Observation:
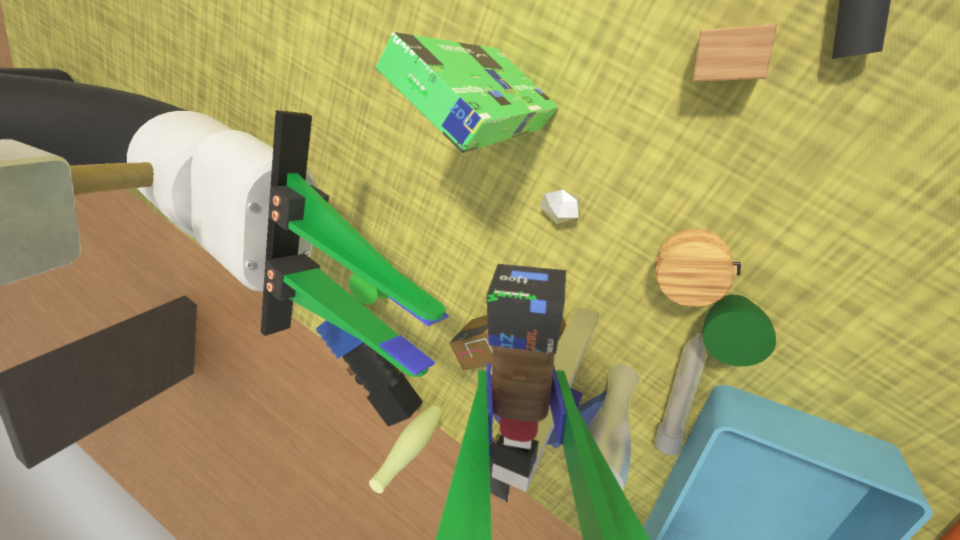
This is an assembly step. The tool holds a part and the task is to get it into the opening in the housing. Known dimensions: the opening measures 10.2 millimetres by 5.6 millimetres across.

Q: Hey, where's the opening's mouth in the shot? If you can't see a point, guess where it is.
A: (517, 442)
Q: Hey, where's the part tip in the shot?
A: (517, 441)
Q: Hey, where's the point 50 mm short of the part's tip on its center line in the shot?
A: (525, 328)
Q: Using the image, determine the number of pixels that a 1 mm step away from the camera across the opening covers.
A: 2.1
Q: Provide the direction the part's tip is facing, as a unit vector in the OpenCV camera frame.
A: [0.00, 0.89, 0.46]
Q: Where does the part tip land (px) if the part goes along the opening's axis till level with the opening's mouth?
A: (517, 448)
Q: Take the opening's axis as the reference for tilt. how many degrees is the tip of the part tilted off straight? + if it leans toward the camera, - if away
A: -3°
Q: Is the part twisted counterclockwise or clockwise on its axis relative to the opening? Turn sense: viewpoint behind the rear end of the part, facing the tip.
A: Counterclockwise
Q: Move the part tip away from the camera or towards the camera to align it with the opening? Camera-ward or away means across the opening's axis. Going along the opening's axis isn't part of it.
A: Away
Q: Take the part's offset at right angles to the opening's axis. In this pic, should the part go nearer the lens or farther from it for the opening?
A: Farther
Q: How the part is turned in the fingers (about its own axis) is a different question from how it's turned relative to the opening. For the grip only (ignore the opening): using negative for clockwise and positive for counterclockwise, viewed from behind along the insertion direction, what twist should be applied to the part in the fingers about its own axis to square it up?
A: 12°
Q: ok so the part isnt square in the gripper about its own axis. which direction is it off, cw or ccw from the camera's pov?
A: cw
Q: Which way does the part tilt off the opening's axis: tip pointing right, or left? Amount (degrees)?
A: Right, 2 degrees
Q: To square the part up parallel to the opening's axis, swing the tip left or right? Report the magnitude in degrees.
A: Left, 2 degrees
